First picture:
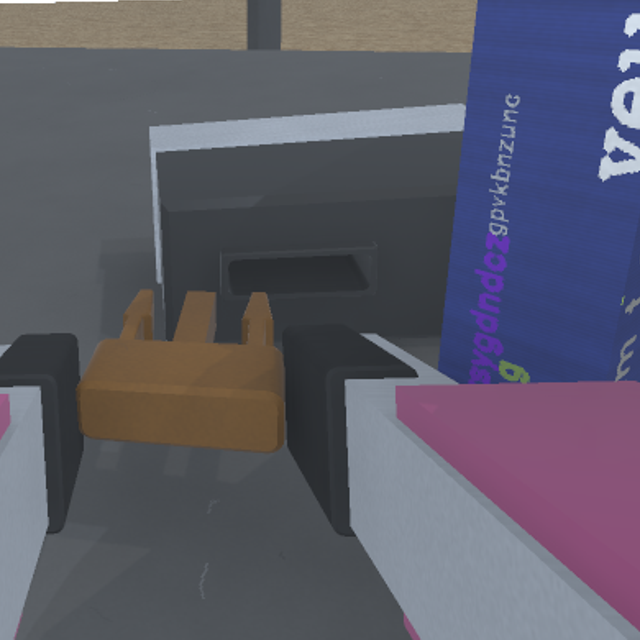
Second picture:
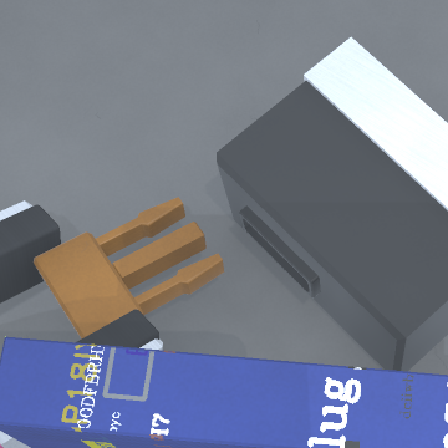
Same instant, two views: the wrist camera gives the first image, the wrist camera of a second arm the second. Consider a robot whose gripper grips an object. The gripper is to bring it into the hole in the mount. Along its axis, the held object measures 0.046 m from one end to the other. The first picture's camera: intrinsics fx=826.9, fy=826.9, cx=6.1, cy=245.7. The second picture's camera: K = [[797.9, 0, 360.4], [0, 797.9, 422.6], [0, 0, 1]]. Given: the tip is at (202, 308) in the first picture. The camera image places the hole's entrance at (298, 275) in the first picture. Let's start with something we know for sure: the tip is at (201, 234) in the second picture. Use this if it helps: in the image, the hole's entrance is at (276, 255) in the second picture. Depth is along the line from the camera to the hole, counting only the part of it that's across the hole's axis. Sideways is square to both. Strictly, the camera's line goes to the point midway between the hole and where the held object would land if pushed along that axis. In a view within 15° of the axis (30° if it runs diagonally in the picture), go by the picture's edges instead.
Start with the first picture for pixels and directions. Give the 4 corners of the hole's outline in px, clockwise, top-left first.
(228, 260), (372, 253), (369, 290), (228, 295)
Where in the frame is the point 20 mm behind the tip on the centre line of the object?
(192, 348)
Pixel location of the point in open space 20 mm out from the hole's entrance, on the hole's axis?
(317, 321)
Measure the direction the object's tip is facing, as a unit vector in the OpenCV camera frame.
[0.30, -0.31, 0.90]
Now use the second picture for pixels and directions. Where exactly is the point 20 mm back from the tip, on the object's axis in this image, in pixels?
(142, 265)
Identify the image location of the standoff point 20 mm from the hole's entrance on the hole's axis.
(225, 298)
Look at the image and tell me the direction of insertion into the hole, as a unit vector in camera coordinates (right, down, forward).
[0.72, -0.67, 0.17]
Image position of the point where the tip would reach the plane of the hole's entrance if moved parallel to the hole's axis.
(229, 210)
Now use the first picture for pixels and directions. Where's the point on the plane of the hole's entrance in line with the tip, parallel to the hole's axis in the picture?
(197, 283)
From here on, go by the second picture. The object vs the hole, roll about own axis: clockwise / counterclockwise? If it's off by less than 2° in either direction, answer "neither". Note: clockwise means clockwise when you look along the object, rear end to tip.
neither
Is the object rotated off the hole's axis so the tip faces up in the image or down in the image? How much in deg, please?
11° down
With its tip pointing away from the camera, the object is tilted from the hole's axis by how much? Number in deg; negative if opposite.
2
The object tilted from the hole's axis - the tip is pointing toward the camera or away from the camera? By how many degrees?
2° away
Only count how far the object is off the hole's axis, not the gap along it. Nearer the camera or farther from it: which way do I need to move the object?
Nearer the camera.
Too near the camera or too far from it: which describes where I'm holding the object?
Too far from it.
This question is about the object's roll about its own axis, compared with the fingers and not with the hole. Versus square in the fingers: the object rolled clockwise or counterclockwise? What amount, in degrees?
1° clockwise
